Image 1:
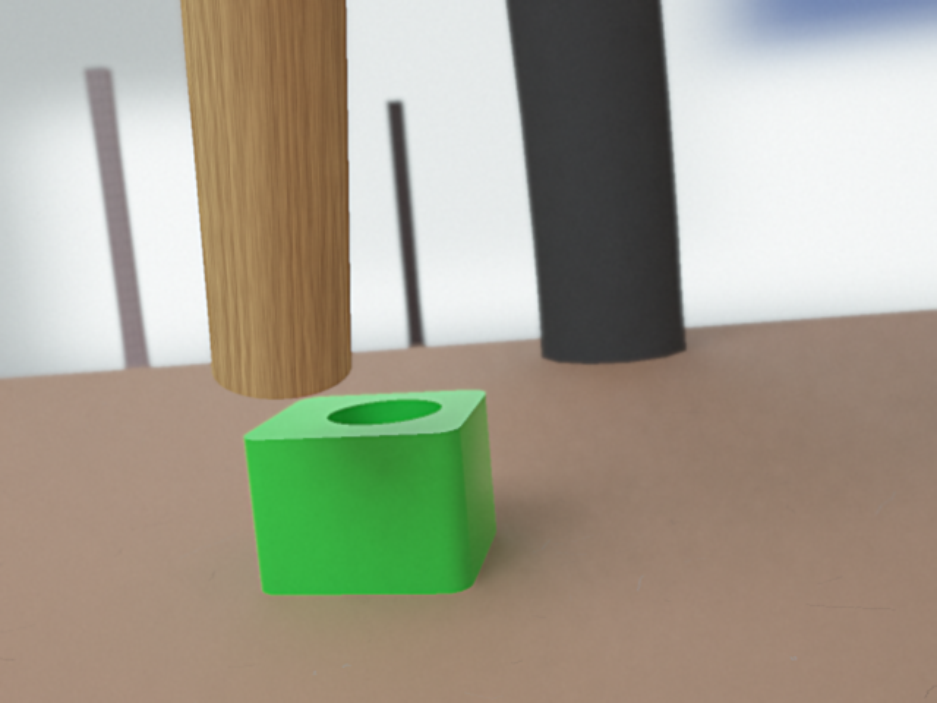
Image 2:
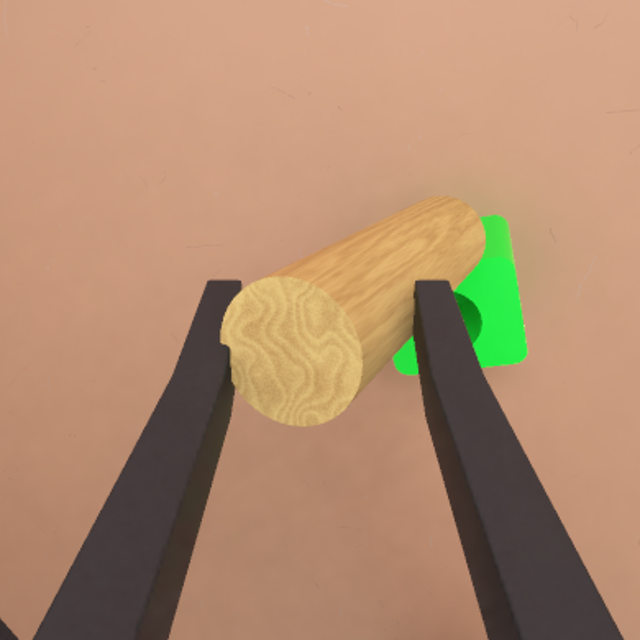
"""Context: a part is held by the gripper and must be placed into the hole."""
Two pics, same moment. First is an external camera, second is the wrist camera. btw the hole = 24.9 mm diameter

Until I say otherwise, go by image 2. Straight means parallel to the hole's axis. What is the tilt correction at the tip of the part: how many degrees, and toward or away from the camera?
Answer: 14° toward the camera
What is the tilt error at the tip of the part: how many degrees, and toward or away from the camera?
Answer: 14° away from the camera
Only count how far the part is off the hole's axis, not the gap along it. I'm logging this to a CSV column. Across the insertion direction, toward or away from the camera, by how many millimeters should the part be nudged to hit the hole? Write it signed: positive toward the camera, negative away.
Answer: -39
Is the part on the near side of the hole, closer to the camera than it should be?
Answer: Yes
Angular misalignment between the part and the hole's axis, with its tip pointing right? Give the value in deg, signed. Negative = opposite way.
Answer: 13
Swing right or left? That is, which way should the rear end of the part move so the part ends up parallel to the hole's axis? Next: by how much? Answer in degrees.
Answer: right, 13°
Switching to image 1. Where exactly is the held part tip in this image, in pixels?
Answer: [282, 365]
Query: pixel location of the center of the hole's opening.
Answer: [384, 411]
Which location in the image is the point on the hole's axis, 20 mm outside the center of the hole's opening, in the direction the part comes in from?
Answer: [375, 319]
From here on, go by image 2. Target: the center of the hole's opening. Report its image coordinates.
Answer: [443, 323]
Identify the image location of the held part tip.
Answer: [441, 238]
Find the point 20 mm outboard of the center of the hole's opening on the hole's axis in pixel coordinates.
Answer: [442, 357]
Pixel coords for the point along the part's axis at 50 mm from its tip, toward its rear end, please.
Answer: [386, 280]
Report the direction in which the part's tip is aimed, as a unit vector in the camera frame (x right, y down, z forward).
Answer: [0.39, -0.23, 0.89]
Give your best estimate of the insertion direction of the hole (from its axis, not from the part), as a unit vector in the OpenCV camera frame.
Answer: [0.17, -0.48, 0.86]
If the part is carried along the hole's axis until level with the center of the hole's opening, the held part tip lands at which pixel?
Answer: [443, 214]
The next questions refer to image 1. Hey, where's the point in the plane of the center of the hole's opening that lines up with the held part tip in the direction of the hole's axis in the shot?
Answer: [293, 461]
